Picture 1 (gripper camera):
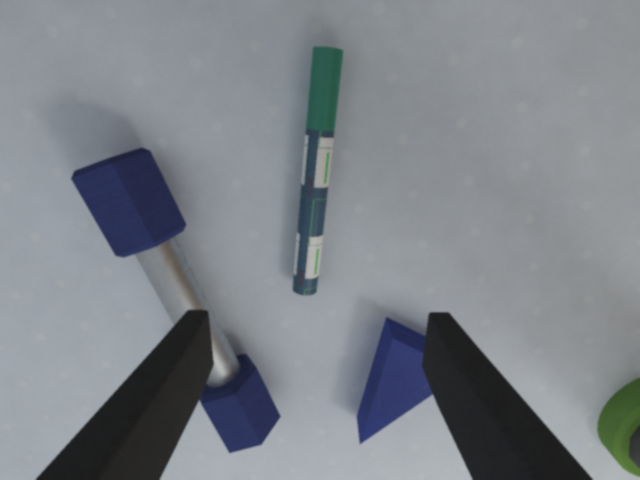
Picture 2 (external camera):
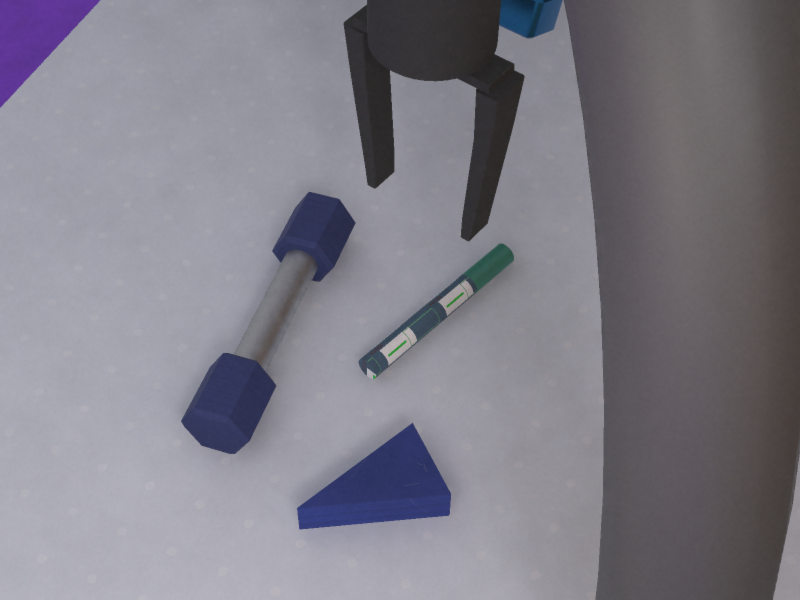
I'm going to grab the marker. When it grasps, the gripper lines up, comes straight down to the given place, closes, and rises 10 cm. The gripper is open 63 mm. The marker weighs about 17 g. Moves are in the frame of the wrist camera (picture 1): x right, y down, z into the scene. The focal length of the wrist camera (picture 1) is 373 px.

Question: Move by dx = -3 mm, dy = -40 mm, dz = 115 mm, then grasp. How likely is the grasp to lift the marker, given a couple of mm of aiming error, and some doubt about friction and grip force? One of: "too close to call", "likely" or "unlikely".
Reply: too close to call
